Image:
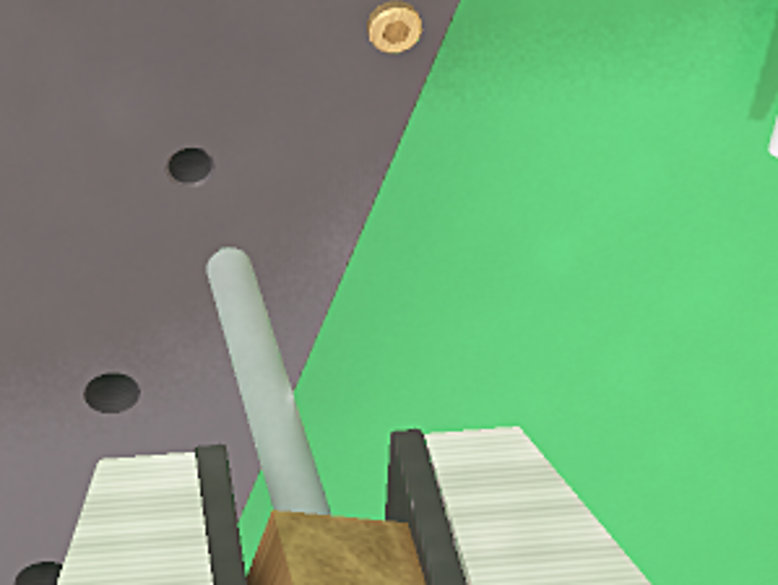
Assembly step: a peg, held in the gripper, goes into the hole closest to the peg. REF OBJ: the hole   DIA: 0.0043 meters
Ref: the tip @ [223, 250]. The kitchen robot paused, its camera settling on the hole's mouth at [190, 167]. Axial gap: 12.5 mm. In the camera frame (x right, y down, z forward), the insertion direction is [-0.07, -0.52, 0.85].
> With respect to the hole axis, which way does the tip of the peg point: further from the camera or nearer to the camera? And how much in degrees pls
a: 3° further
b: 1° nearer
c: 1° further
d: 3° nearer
a
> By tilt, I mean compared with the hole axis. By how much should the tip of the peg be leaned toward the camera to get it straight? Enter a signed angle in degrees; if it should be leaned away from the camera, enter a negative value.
3°
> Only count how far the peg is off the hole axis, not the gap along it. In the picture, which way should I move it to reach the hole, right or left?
left
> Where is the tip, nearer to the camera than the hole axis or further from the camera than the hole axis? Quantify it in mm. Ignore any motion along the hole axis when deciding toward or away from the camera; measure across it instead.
0.4 mm further
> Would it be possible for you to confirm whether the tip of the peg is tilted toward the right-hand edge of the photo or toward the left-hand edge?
It is tilted toward the left-hand edge.
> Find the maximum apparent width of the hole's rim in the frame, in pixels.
44
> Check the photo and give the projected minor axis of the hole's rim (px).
35
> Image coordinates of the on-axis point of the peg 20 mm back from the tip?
[268, 400]
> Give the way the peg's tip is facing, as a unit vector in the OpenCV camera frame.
[-0.13, -0.46, 0.88]
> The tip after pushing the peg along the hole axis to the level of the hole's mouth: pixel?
[209, 167]
